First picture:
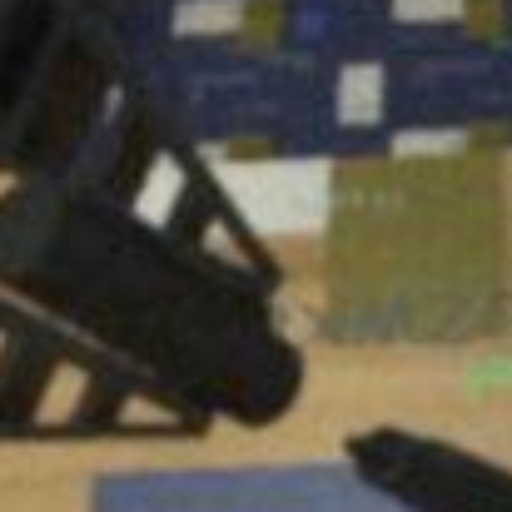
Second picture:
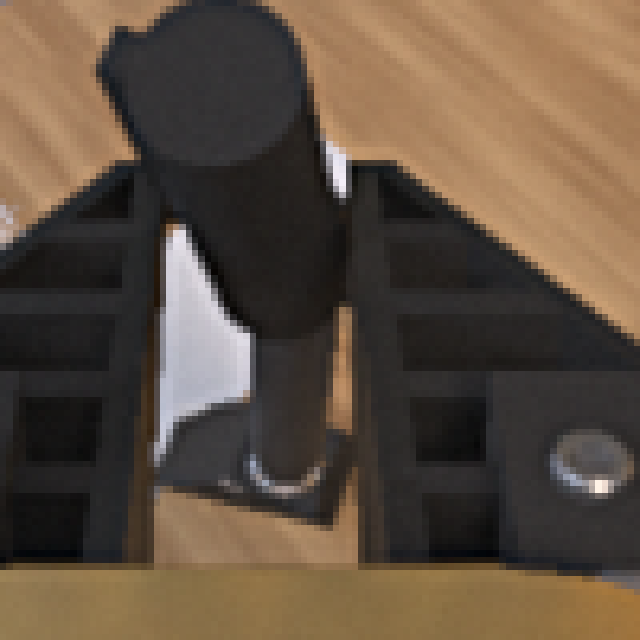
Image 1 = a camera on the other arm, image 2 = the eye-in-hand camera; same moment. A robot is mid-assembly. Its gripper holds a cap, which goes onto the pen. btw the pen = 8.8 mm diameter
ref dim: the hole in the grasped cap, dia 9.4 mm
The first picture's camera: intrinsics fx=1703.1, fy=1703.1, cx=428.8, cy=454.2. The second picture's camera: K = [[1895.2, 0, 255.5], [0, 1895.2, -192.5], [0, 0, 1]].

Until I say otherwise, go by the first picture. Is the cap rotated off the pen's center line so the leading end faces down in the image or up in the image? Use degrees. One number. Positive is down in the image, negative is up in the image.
+7
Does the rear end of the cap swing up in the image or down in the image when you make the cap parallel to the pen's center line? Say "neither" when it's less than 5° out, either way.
Down
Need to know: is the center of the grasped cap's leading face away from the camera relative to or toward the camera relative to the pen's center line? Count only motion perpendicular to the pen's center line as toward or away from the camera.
Away
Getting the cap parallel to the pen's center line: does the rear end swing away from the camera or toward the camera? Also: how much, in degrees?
Away, 1°
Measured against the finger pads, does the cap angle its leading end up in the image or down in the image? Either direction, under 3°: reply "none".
Down
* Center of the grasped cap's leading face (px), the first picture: x=267, y=384
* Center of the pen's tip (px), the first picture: x=351, y=445
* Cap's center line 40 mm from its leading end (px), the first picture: x=24, y=233
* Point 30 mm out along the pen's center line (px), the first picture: x=171, y=373
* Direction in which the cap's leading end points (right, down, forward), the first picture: [0.53, 0.35, 0.77]
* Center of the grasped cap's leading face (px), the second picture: x=282, y=271
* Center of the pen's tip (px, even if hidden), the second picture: x=303, y=192
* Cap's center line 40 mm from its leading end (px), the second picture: x=217, y=84
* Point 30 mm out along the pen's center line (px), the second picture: x=312, y=57
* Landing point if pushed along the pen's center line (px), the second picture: x=281, y=297
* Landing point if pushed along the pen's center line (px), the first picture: x=309, y=402
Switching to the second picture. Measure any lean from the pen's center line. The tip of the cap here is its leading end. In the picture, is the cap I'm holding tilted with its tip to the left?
No
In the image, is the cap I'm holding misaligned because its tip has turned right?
Yes
